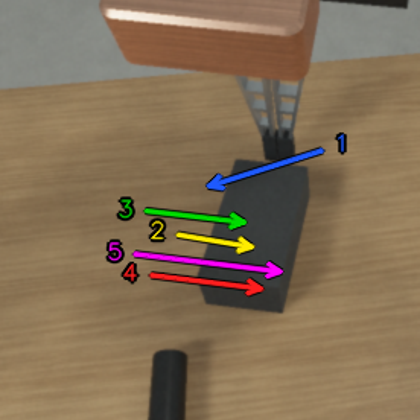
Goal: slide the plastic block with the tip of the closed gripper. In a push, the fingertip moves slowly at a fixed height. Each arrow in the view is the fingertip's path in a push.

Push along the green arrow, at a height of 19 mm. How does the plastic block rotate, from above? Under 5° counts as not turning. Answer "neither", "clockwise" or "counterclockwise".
neither
